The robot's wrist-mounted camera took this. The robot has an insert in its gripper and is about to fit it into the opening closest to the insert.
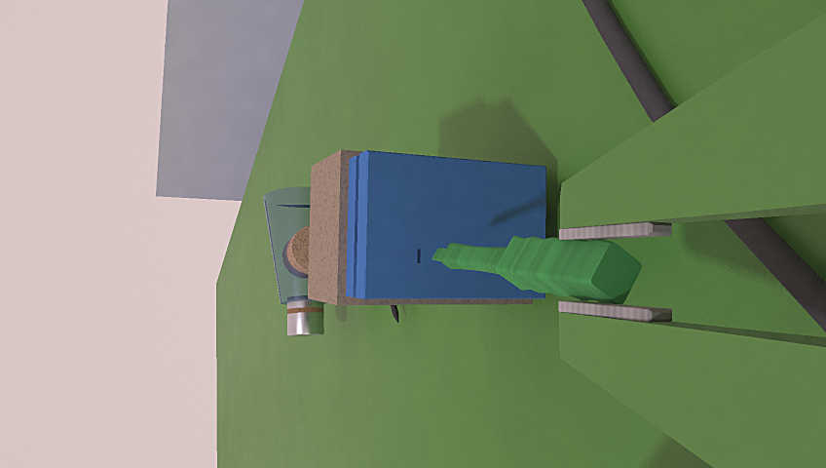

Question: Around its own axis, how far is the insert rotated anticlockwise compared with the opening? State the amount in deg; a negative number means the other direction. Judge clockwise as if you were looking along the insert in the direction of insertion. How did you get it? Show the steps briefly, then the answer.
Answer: Across its leading end, its midline runs from [432, 259] to [439, 248]
Matched to the opening, that would run from [435, 260] to [436, 247]
So it's rolled about 31° clockwise
So: -31

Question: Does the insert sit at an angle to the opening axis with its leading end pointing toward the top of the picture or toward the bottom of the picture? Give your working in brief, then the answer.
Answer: Leading end at [435, 254]
50 mm back along its center line: [547, 266]
If it were straight, that would be at [547, 250]
The difference has a component of 15.3 px toward the bottom of the picture
At about 5.46 px/mm, that's 15.3 / 5.46 = 2.8 mm
Its rear end leans asin(2.8 / 50) = 3° that way, so its leading end points toward the top of the picture
So: Up

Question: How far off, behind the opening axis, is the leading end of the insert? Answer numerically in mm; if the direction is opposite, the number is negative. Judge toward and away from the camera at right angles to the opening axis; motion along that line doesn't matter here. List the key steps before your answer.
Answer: Leading end at [435, 254], opening at [419, 256]
Gap along the axis ≈ 12.0 mm
Pushed straight in, it lands at [417, 254]
Its miss has a component of 1.3 px toward the viewer
Scale that way ≈ 3.41 px/mm
Offset = 1.3 / 3.41 = 0.4 mm
So: -0.4

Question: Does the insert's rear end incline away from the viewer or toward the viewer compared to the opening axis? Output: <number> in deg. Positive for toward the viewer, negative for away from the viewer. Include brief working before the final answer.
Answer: If it were straight, the insert would be seen about 24° from end-on
It's seen about 24° from end-on
Its rear end leans 24 - 24 = 0°
So: 0

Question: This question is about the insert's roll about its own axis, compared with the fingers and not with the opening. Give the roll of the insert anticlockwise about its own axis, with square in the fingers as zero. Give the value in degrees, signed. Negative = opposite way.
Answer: -31

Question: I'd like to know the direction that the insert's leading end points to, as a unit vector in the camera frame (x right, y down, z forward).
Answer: [-0.38, -0.02, 0.93]

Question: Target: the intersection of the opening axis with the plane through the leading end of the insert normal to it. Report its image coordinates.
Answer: [437, 255]
